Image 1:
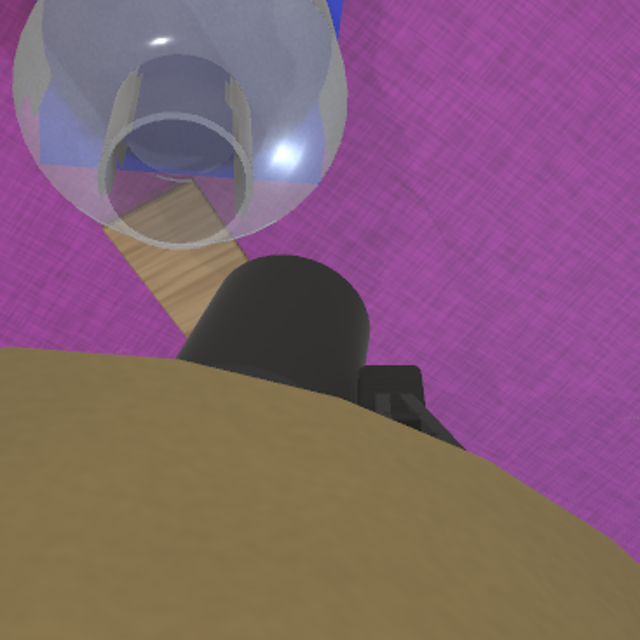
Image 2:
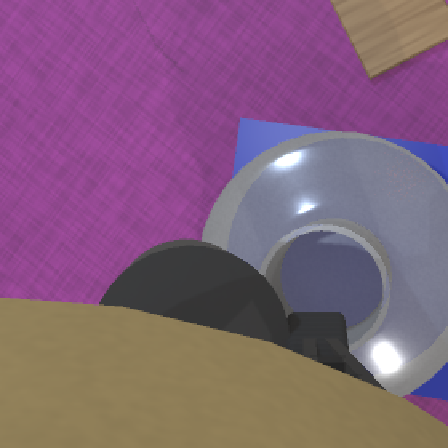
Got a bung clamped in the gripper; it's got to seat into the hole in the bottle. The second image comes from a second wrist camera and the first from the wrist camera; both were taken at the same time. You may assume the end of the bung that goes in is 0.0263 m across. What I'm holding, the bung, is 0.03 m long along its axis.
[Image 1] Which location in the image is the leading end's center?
[291, 323]

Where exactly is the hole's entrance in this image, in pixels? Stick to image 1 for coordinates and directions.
[176, 183]

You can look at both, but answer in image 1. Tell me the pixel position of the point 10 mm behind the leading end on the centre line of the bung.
[277, 361]

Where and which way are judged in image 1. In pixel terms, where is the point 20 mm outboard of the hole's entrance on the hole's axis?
[171, 234]

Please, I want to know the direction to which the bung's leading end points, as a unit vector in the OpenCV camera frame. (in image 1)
[0.14, -0.51, 0.85]

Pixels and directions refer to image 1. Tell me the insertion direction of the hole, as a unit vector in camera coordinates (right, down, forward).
[-0.12, -0.52, 0.84]

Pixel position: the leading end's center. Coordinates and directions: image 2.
[185, 311]

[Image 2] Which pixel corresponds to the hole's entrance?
[322, 291]

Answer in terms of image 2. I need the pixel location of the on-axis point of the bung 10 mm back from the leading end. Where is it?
[187, 321]

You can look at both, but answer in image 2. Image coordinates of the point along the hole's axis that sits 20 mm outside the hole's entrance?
[313, 303]

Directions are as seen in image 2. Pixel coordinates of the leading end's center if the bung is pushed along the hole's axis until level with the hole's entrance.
[235, 281]

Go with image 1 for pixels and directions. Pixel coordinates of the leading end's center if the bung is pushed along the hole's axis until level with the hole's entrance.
[278, 187]

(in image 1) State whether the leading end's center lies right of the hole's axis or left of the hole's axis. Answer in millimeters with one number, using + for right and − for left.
19.6

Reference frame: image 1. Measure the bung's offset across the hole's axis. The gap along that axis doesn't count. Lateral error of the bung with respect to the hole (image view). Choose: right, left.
Right

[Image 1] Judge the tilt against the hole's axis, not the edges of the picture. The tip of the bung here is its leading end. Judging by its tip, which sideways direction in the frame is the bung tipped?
Right

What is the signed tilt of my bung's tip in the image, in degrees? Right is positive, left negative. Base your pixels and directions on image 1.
15°
